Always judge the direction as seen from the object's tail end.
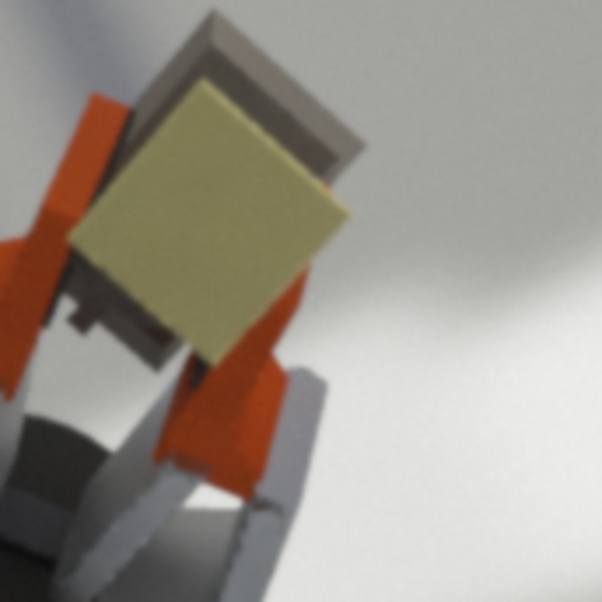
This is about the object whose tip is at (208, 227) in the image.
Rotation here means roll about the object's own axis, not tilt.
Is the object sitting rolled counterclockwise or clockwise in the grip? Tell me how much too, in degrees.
counterclockwise, 19°

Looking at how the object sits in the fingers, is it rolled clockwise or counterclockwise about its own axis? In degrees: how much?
counterclockwise, 19°
